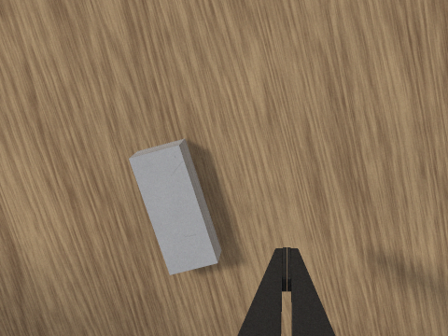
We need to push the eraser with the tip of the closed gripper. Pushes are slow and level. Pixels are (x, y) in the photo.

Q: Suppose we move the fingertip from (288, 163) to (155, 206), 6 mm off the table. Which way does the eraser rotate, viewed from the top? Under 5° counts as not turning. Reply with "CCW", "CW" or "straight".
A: CCW
